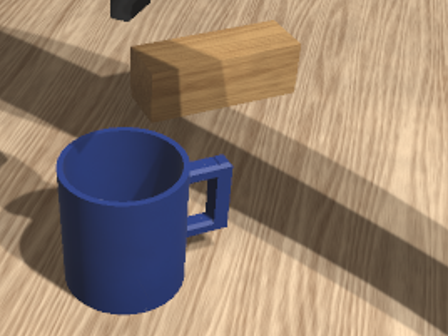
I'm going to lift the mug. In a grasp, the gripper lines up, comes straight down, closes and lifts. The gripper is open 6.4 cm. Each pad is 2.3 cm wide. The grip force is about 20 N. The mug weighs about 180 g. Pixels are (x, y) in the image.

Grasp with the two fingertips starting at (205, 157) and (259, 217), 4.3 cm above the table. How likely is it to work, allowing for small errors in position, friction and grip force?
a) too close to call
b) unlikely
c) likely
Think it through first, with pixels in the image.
Way in: clear.
The fingers overlap it by 2.4 cm from their tips.
Width at the pads: 1.1 cm
Once gripped, the pads press on it head-on.
Weight: about 180 g
Center of mass: (134, 225), 5.5 cm horizontally from the middle of where it's gripped
The pads can hold that.
Answer: c
